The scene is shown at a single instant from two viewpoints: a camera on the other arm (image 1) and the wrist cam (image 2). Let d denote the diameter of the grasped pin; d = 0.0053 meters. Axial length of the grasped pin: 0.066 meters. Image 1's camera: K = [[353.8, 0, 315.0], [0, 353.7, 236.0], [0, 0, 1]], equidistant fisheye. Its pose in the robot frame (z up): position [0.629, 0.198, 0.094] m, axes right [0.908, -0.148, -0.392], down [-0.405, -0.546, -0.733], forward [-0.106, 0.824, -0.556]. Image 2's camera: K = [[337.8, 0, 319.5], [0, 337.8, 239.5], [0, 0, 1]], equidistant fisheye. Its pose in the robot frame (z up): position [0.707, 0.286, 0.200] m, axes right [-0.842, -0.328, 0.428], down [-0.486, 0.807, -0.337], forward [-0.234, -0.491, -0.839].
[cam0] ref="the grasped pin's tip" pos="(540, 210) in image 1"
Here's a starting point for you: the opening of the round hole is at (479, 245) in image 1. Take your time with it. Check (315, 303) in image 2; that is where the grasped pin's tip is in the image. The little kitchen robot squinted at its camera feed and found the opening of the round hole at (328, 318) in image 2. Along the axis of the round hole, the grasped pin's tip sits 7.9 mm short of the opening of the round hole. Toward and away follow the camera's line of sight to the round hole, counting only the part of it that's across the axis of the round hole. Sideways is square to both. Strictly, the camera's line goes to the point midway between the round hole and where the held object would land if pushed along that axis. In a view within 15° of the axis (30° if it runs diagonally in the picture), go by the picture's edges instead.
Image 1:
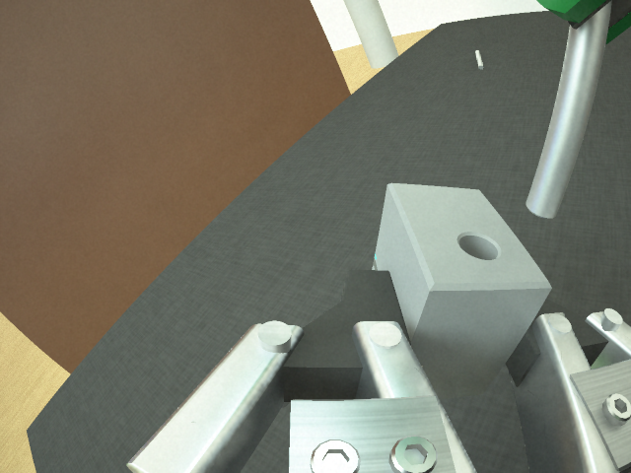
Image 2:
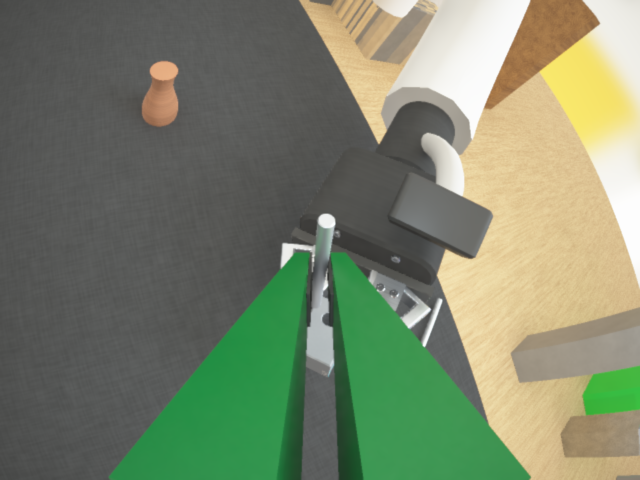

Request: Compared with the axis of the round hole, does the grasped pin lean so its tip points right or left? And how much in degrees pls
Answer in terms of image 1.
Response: right, 0.7°
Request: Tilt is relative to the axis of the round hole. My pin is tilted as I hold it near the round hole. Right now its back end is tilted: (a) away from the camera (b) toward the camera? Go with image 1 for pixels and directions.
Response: b
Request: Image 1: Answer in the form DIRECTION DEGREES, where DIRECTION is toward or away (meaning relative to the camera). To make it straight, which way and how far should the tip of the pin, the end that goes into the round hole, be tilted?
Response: toward 2.2
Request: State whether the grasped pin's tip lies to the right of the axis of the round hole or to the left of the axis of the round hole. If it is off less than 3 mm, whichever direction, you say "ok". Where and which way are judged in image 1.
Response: right
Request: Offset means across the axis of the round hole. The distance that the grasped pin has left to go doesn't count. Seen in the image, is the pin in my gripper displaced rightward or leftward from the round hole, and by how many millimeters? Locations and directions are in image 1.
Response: Rightward, 7.3 mm
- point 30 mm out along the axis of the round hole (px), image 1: (532, 54)
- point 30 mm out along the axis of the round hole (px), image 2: (332, 294)
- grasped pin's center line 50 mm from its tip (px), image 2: (322, 248)
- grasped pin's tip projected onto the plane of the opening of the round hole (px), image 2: (315, 309)
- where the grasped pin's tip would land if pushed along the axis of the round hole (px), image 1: (523, 251)
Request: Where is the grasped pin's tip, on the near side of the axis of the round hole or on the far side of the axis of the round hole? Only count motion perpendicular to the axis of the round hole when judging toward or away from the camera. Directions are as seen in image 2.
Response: far side
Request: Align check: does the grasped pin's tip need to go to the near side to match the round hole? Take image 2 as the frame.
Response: yes
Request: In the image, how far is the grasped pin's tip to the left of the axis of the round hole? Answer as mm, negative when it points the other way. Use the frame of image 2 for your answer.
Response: +7.0
